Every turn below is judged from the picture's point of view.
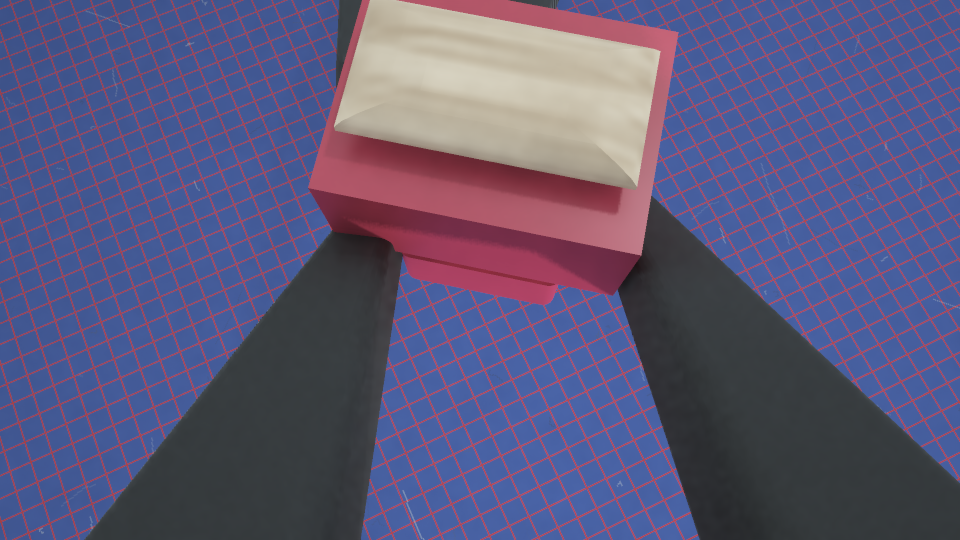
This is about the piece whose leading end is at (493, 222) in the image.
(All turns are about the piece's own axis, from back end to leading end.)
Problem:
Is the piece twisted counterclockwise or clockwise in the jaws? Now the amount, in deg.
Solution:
13° clockwise
